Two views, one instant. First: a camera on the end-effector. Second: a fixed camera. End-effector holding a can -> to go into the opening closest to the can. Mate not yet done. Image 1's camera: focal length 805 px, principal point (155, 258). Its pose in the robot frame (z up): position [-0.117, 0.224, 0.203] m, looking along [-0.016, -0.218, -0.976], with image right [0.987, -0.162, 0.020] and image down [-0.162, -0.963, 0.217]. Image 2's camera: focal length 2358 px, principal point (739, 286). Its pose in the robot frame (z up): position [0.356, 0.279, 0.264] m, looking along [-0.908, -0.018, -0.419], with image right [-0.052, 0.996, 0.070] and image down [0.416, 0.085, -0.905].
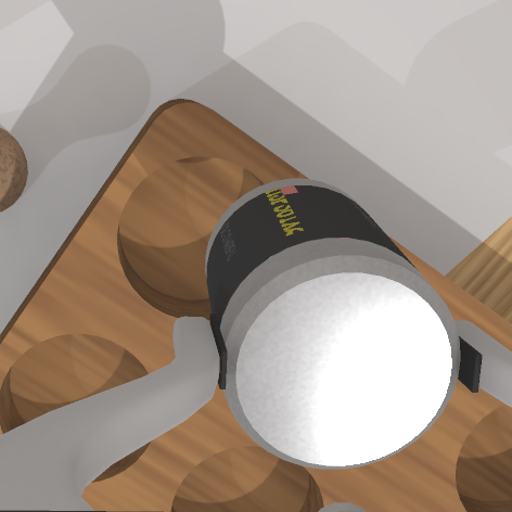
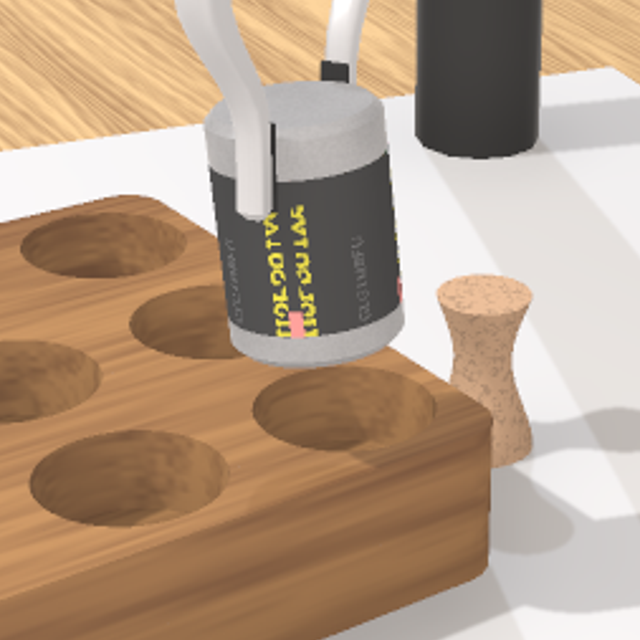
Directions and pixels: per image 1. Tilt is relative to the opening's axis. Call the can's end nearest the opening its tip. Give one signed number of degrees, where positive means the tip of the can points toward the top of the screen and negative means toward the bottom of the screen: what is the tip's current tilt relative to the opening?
7
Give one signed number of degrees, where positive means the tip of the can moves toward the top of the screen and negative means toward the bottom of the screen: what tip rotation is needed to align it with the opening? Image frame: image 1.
-7
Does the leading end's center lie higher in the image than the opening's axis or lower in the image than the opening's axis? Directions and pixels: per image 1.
higher
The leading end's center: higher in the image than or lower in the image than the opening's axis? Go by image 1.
higher
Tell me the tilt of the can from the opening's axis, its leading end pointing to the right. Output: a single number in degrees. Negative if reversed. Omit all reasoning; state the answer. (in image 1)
1
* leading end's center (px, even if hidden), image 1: (290, 260)
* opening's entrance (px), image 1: (200, 240)
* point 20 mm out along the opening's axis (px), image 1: (207, 258)
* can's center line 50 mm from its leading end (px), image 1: (340, 367)
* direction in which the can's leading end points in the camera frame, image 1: [0.01, -0.33, 0.94]
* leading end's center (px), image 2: (319, 336)
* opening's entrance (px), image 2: (345, 407)
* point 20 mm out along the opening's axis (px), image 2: (345, 327)
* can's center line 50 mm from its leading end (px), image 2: (294, 113)
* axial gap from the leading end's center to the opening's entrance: 25.8 mm
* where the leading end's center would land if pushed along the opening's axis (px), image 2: (320, 442)
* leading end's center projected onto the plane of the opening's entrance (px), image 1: (271, 237)
